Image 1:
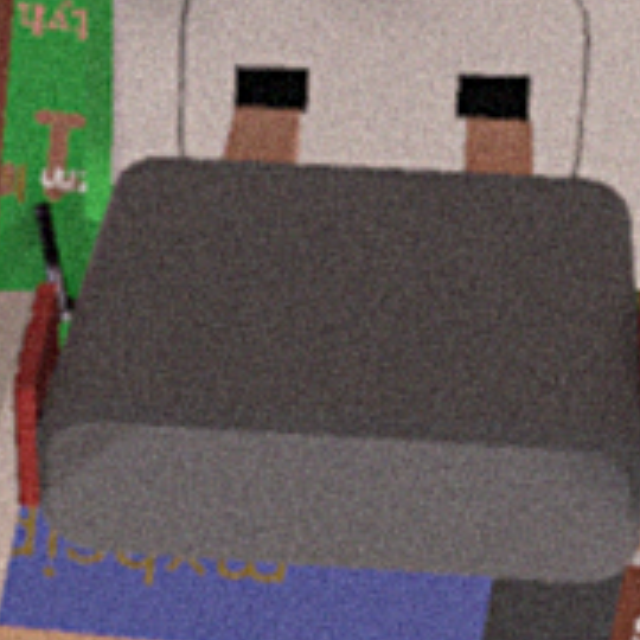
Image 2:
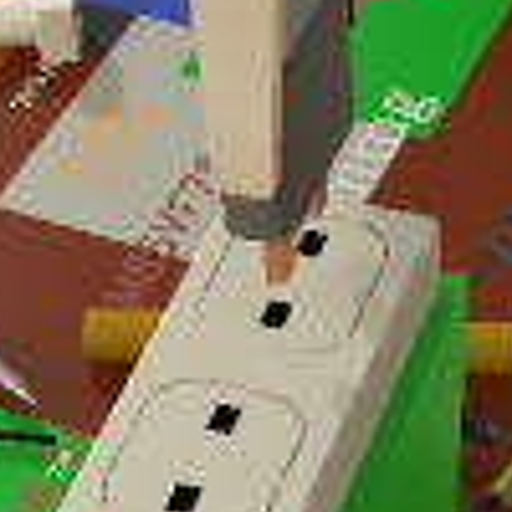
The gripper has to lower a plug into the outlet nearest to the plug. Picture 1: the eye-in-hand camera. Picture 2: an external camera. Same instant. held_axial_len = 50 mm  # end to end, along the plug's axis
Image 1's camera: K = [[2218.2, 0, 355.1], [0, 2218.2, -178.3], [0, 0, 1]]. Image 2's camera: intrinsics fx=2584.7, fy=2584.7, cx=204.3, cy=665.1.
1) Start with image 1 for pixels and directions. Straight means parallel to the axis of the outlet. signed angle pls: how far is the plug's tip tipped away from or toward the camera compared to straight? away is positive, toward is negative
-5°
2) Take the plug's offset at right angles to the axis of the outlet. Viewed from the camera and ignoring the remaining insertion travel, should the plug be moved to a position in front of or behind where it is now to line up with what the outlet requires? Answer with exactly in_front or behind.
behind
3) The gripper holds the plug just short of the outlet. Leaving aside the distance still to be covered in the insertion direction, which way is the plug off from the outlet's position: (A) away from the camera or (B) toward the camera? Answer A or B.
B
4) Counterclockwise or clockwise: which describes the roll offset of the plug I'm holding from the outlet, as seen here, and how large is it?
Counterclockwise, 2°.
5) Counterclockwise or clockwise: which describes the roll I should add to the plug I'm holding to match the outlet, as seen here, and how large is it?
Clockwise, 2°.
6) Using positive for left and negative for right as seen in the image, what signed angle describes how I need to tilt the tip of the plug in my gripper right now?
5°
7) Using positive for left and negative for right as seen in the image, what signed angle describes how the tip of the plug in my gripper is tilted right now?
-5°
